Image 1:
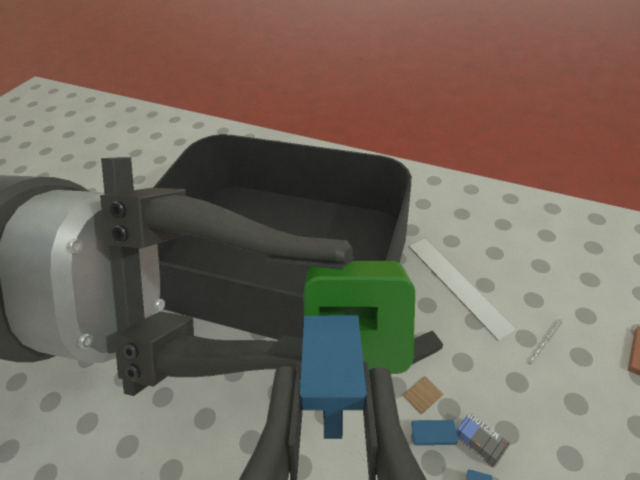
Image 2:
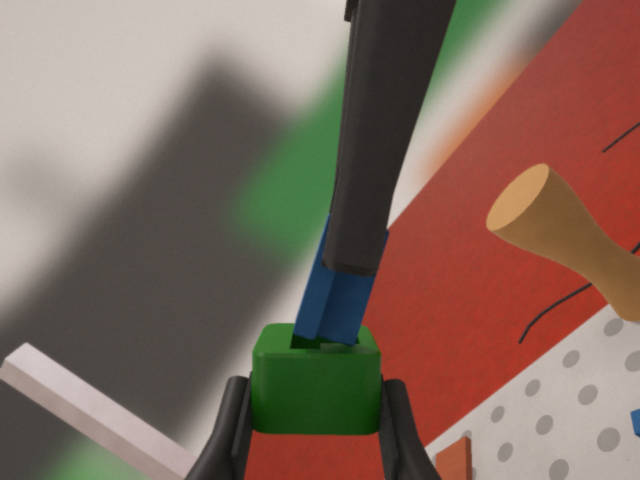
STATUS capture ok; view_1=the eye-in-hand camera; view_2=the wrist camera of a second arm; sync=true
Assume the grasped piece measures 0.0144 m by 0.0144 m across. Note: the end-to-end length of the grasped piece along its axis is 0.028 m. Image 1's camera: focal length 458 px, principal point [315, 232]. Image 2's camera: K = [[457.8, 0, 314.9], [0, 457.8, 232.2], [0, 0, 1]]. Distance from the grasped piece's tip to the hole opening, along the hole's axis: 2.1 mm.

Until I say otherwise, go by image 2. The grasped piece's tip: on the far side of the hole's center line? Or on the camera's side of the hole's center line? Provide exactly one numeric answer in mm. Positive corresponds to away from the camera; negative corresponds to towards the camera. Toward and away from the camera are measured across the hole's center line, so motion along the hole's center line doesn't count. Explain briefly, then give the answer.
Image 2: tip at [323, 336], hole at [325, 339]
Image 1: tip at [331, 335], hole at [347, 334]
Let g be the gap along the axis, d the offset away from image 2's camera, and s the offset to the right in image 2
s ≈ -0.5 mm
In image 2 it looks 0.8 mm out along the axis: 0.97 g + 0.25 d = 0.8
In image 1 it looks -4.6 mm across the axis (right is positive): 0.99 d - 0.1 s = -4.6
Solving: g = 2.0 mm, d = -4.7 mm
Final answer: -4.7

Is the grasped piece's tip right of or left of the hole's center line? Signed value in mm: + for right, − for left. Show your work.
Tip at [323, 336], hole at [325, 339]
Gap along the axis ≈ 2.1 mm
Pushed straight in, it lands at [323, 345]
Its miss has a component of 2.1 px left
Scale that way ≈ 4.22 px/mm
Offset = 2.1 / 4.22 = 0.5 mm
Final answer: -0.5

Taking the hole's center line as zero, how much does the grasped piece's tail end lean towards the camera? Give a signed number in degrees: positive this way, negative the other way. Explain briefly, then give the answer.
Tip at [323, 336]
10 mm back along its center line: [336, 295]
If it were straight, that would be at [323, 293]
The difference has a component of 0.2 px away from the camera
At about 0.68 px/mm, that's 0.2 / 0.68 = 0.3 mm
Its tail end leans asin(0.3 / 10) = 2° that way, so its tip points towards the camera
Final answer: -2

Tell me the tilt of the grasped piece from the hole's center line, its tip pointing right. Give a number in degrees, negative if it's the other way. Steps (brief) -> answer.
Tip at [323, 336]
10 mm back along its center line: [336, 295]
If it were straight, that would be at [323, 293]
The difference has a component of 12.2 px right
At about 4.32 px/mm, that's 12.2 / 4.32 = 2.8 mm
Its tail end leans asin(2.8 / 10) = 16° that way, so its tip points left
Final answer: -16
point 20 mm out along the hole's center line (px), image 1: [350, 369]
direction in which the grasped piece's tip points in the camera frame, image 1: [0.02, -0.47, 0.88]
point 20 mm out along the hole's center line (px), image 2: [326, 257]
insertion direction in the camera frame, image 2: [-0.01, 1.00, 0.02]
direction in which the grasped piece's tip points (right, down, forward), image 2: [-0.30, 0.96, 0.01]
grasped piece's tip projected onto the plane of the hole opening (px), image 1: [331, 332]
